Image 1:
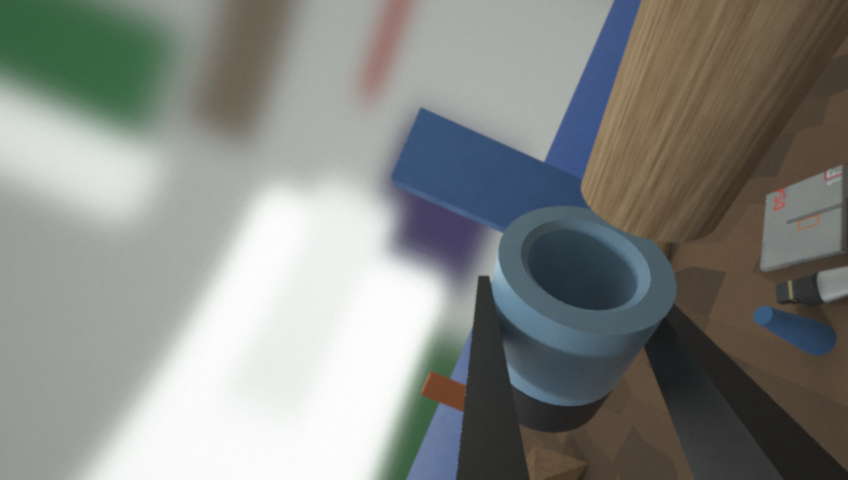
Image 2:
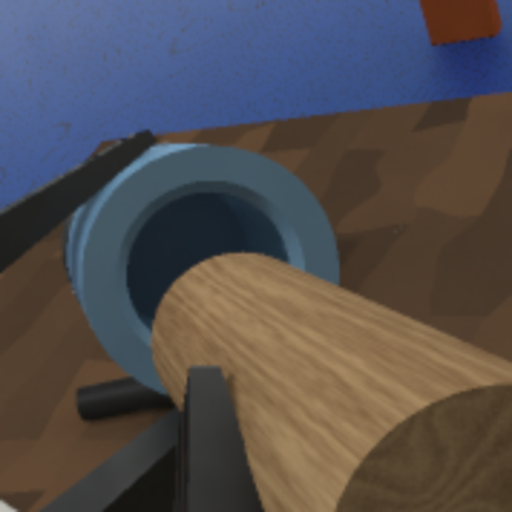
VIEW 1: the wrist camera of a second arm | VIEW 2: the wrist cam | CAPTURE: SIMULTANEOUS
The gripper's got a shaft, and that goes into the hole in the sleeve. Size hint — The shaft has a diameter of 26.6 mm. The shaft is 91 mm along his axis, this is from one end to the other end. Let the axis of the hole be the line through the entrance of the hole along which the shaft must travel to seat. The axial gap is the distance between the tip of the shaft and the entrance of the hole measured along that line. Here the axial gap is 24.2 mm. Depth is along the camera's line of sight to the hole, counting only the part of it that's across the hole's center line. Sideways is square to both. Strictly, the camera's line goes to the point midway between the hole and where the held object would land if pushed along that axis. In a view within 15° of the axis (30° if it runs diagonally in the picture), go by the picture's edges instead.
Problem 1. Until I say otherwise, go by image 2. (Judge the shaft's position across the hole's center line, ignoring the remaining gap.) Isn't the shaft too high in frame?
No
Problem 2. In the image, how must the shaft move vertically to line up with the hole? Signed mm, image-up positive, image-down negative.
+6.9 mm
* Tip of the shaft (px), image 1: [647, 197]
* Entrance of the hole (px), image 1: [583, 260]
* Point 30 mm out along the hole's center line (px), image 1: [623, 161]
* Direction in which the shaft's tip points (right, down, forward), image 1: [-0.01, 0.71, 0.70]
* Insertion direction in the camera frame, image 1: [-0.01, 0.71, 0.70]
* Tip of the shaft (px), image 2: [240, 341]
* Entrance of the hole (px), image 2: [210, 275]
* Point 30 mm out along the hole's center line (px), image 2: [249, 300]
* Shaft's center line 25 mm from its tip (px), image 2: [282, 375]
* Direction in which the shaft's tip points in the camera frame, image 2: [0.00, -0.10, 0.99]
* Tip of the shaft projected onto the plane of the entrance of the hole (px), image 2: [210, 315]
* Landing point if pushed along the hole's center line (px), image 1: [610, 273]
